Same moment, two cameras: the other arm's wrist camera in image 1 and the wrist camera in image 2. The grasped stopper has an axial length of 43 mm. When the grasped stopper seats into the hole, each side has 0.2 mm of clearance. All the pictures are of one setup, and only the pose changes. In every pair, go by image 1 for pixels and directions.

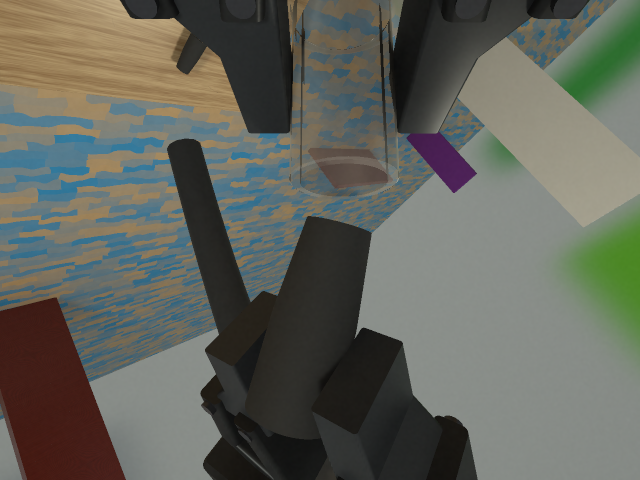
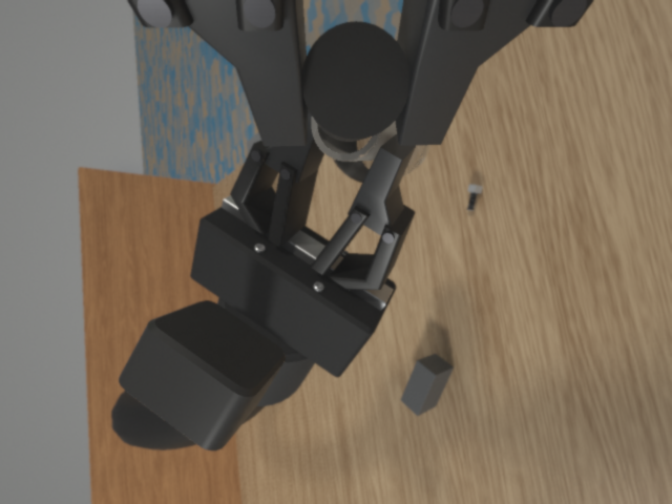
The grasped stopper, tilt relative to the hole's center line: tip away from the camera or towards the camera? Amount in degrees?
Towards, 8.0°
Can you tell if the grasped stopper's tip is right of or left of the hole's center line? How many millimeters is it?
Left, 1 mm
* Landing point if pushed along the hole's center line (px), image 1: [338, 187]

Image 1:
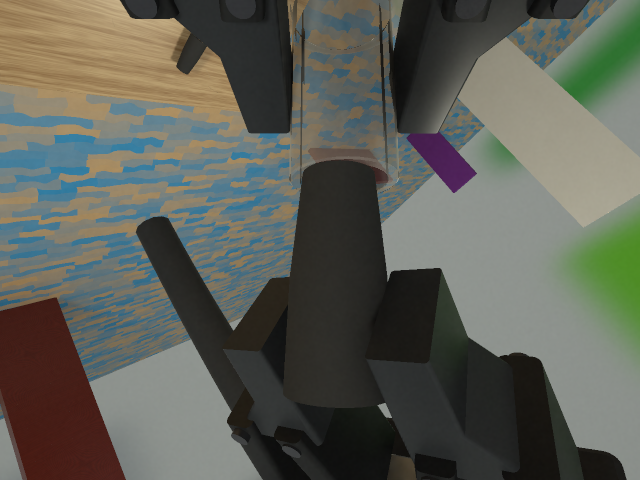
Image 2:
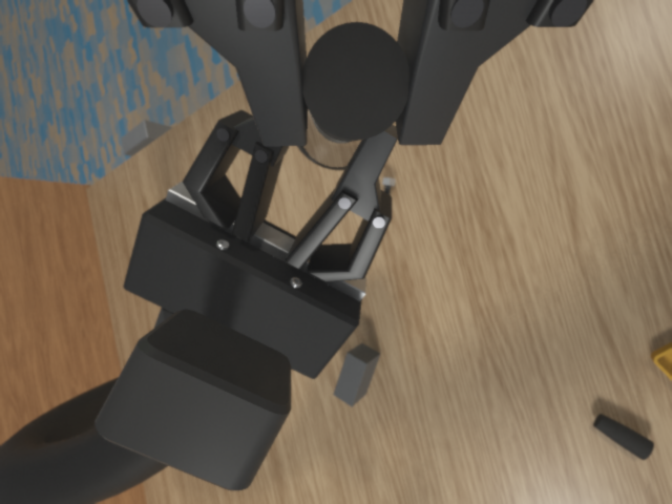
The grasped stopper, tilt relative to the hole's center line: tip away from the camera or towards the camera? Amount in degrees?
Towards, 0.3°
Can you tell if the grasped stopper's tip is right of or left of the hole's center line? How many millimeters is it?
Left, 1 mm
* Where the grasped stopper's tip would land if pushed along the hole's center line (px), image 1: [338, 174]

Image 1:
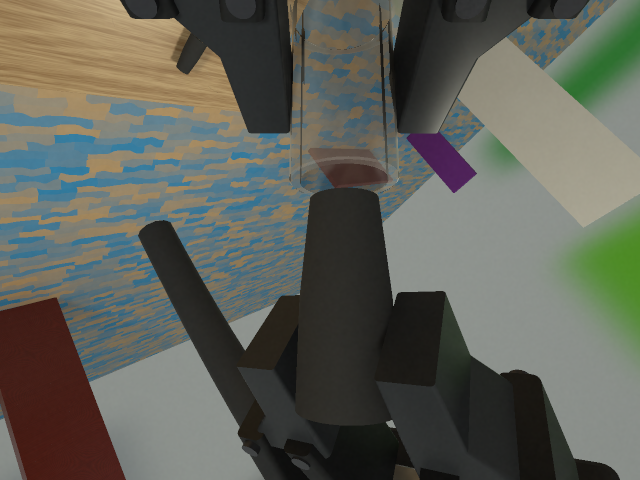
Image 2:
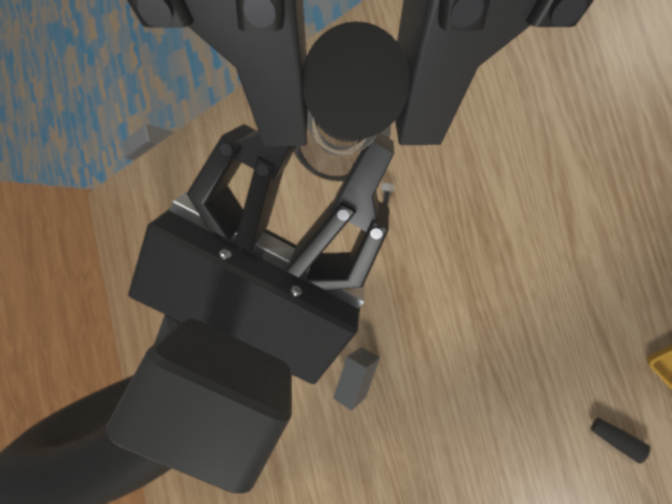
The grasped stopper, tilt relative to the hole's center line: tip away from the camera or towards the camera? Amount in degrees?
0.0°
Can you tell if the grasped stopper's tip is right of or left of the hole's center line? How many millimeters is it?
0 mm
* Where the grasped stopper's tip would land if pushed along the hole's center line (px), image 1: [343, 182]

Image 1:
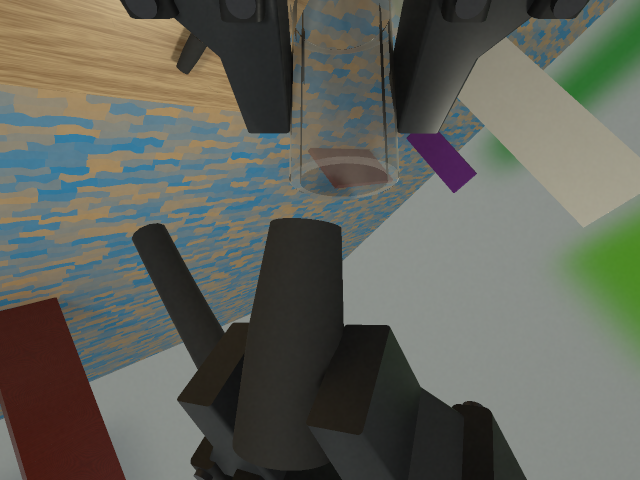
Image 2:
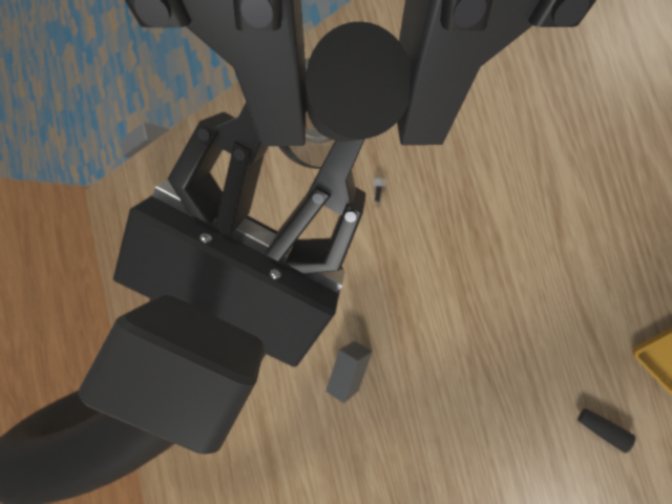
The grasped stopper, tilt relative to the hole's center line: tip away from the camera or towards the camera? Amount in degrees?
Towards, 2.8°
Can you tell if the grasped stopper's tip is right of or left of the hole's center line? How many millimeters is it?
Left, 8 mm
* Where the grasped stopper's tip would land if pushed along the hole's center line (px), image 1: [306, 179]
